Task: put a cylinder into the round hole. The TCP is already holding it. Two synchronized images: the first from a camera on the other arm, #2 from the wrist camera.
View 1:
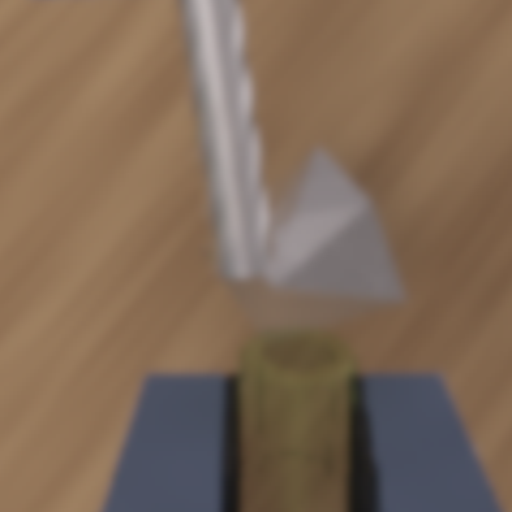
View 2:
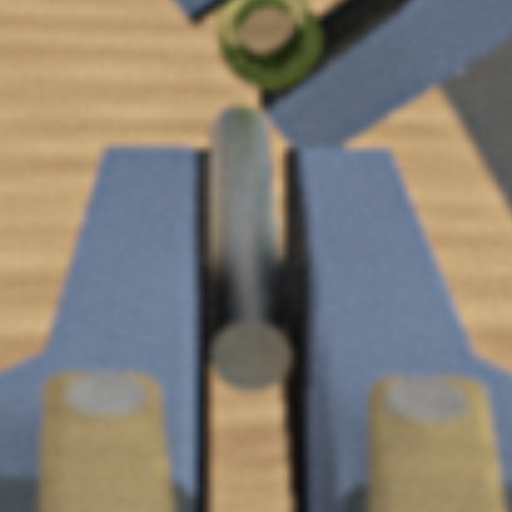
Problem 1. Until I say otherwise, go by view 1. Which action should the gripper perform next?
Swing the cylinder's back end 9° right and 8° toward the camera, pivoting on its tip. Shift the cylinder 5 mm right and 8 mm toward the camera. Then slide it straight in.
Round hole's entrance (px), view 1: (298, 352)
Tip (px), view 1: (244, 268)
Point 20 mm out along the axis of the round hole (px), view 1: (304, 140)
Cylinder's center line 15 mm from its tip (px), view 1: (222, 111)
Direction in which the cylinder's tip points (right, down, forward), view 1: [0.14, 0.98, 0.16]
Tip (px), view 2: (239, 132)
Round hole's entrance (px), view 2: (269, 38)
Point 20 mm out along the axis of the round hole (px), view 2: (281, 70)
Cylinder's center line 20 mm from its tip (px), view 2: (243, 223)
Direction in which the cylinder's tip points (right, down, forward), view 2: [0.04, -0.23, 0.97]
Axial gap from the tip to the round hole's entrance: 4 mm
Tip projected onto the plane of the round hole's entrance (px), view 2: (237, 124)
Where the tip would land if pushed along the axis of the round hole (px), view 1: (244, 311)
